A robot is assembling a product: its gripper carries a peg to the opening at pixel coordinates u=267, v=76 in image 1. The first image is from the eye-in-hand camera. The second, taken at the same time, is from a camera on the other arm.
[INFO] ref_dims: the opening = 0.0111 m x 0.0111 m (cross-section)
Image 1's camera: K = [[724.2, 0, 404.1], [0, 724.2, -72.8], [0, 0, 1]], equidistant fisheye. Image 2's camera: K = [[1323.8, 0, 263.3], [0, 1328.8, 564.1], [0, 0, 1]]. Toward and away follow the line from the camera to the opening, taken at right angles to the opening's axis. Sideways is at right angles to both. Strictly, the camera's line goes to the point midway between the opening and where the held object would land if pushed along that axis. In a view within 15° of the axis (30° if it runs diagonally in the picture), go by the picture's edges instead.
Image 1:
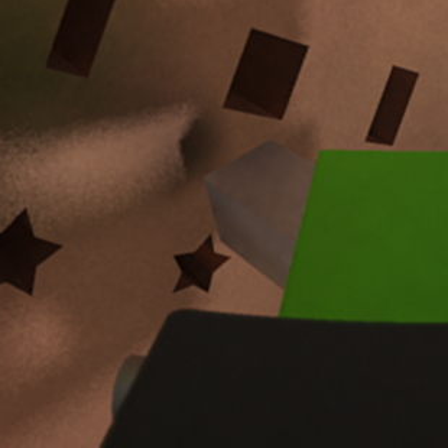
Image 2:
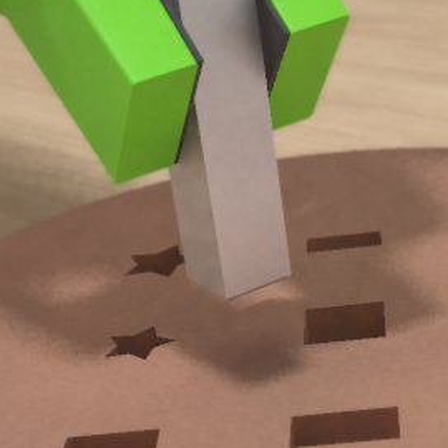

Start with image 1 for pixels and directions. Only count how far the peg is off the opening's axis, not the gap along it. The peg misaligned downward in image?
Yes
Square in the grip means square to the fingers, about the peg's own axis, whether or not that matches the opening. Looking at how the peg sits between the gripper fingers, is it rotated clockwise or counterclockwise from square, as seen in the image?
Counterclockwise
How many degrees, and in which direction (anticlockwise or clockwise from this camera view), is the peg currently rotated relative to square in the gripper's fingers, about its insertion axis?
3°, anticlockwise
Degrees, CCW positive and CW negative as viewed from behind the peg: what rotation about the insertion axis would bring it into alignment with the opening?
-36°
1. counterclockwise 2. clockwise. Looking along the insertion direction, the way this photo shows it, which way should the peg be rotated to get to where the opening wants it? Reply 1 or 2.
2
